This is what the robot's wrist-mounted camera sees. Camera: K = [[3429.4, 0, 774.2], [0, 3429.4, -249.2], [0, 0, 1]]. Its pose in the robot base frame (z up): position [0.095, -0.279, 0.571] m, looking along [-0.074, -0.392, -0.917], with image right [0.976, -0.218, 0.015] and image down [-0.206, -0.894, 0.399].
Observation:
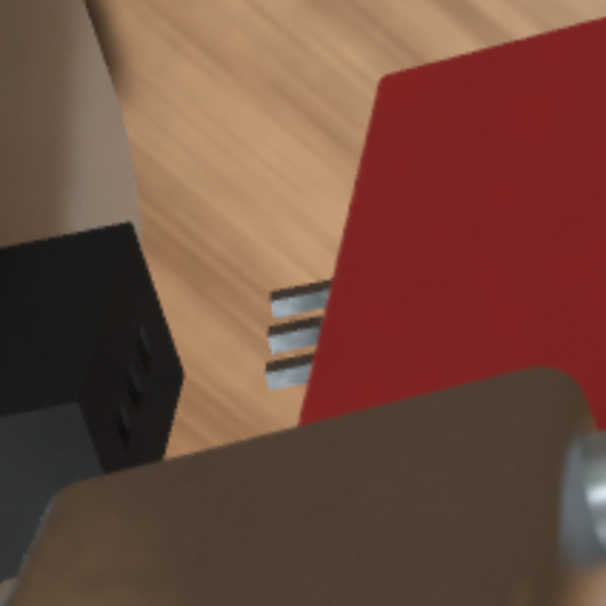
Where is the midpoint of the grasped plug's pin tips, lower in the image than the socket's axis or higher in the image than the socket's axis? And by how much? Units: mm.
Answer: 1 mm higher

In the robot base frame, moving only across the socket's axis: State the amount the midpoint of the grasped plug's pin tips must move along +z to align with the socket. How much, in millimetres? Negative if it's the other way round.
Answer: 1

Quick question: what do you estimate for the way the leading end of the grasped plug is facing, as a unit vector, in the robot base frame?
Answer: [-1.00, 0.05, 0.08]

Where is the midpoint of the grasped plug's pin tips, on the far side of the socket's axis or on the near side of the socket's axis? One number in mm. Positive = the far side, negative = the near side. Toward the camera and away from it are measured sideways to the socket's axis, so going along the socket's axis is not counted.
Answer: 1

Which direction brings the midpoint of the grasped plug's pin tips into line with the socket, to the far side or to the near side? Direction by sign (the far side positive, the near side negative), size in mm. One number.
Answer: -1

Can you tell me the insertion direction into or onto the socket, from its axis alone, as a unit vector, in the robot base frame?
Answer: [-1.00, 0.00, 0.00]

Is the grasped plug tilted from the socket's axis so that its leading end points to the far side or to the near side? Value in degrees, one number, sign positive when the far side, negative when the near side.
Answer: -6

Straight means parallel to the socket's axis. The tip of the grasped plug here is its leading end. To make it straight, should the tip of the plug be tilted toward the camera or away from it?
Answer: The tip should be tilted 6° away from the camera.

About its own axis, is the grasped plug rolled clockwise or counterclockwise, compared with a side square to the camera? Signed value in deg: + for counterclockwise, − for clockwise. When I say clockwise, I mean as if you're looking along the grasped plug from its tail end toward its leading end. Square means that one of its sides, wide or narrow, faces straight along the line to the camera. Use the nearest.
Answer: 31

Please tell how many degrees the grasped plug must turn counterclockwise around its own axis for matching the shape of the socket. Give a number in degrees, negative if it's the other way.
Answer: 0

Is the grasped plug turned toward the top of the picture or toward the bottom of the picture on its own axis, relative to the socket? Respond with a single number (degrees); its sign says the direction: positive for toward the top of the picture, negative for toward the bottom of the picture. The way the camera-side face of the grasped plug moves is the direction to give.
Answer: 0

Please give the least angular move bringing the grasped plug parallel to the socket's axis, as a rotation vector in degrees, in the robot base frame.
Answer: [0, -5, 3]

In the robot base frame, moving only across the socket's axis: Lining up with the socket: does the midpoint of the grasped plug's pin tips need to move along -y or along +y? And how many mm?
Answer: 1 mm -y
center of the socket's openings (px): (134, 387)
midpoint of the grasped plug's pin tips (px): (270, 340)
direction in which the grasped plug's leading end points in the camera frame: [-0.98, 0.20, -0.02]
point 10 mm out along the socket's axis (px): (317, 350)
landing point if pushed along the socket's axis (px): (134, 367)
